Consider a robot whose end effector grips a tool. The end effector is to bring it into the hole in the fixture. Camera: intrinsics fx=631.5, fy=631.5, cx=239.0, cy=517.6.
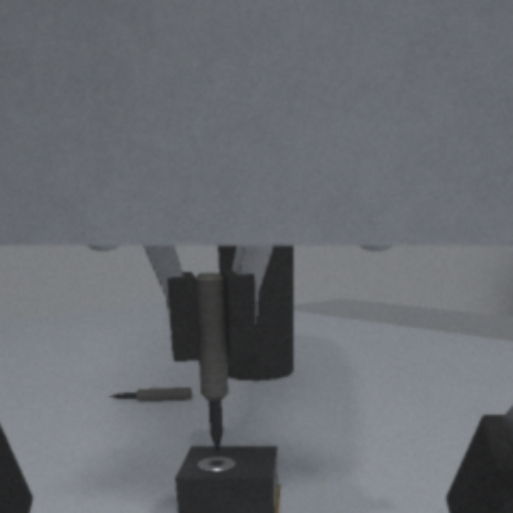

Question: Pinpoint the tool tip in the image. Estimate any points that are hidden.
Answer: (217, 452)
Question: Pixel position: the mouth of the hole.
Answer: (216, 463)
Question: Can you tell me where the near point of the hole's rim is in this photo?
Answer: (216, 466)
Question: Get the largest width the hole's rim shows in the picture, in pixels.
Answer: 17
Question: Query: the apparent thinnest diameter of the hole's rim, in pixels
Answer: 6
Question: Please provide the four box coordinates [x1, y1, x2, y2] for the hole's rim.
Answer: [207, 460, 225, 466]
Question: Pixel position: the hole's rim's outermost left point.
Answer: (207, 463)
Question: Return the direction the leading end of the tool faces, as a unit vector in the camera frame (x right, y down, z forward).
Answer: [0.03, 0.90, 0.43]
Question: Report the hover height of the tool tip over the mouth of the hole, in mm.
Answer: 5.3
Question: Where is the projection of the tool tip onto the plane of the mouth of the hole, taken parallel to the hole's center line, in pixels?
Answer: (218, 463)
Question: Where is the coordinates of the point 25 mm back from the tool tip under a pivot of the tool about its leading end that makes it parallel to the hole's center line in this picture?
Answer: (214, 394)
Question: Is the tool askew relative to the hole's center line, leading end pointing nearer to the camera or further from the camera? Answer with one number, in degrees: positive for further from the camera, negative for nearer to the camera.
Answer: +0.1
